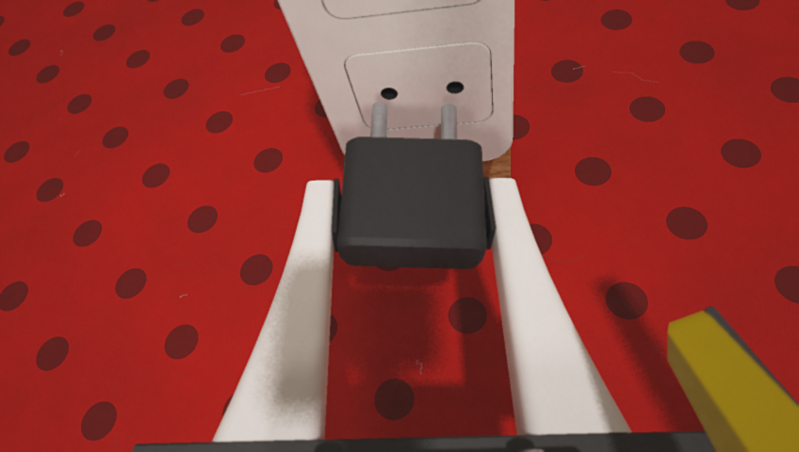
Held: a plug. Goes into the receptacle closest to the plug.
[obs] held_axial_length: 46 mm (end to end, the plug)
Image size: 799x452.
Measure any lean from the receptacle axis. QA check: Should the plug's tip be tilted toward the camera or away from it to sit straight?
The tip should be tilted 2.4° away from the camera.

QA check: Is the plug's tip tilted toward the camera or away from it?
The tip is tilted 2.4° toward the camera.
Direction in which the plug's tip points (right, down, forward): [0.03, -0.89, 0.46]
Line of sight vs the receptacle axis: 46.6°
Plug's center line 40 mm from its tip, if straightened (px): x=410, y=233
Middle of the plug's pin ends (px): x=414, y=106
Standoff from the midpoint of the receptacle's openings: 8 mm
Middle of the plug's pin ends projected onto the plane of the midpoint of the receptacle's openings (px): x=415, y=85
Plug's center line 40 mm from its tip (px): x=411, y=236
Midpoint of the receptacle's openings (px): x=421, y=90

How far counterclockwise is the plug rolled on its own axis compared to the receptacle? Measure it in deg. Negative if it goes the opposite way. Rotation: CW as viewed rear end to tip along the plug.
-10.3

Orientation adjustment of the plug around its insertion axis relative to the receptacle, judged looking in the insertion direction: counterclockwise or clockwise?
counterclockwise

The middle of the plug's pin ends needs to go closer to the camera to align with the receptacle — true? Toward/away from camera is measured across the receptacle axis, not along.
No

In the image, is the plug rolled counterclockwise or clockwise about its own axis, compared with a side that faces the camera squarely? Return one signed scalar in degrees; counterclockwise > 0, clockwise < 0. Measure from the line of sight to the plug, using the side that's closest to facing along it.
-1.2
